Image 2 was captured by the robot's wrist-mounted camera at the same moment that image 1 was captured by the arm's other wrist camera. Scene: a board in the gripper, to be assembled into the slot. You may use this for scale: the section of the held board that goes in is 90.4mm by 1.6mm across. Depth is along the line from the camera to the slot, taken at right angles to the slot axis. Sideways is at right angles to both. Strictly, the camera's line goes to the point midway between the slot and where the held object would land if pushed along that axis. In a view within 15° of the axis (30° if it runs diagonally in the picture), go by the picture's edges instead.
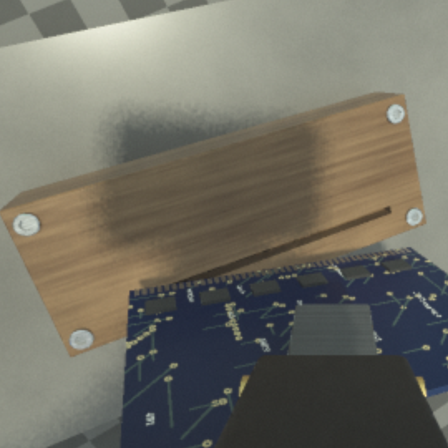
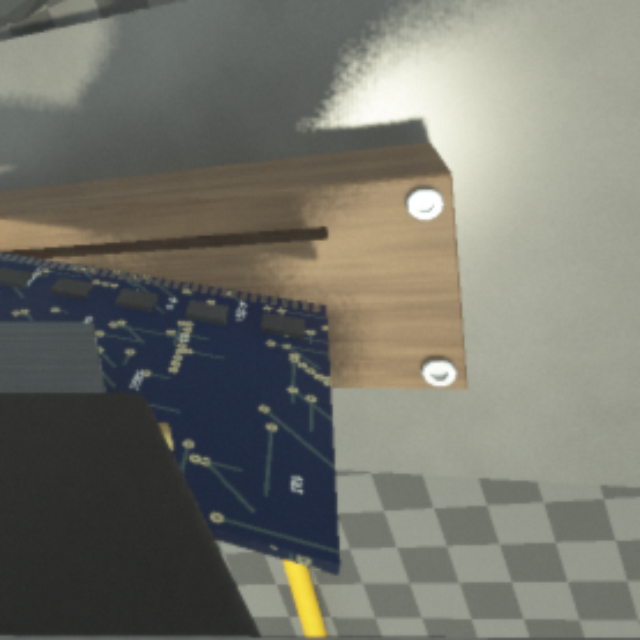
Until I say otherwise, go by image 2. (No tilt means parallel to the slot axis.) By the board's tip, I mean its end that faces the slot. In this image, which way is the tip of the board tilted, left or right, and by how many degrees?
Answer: Right, 2 degrees
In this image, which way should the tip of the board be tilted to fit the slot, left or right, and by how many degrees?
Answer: Left, 2 degrees
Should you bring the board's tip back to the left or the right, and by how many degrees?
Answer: The left, 2°
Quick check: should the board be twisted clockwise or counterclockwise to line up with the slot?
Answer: counterclockwise
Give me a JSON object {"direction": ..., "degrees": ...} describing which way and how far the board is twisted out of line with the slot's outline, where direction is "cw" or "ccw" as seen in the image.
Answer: {"direction": "cw", "degrees": 13}
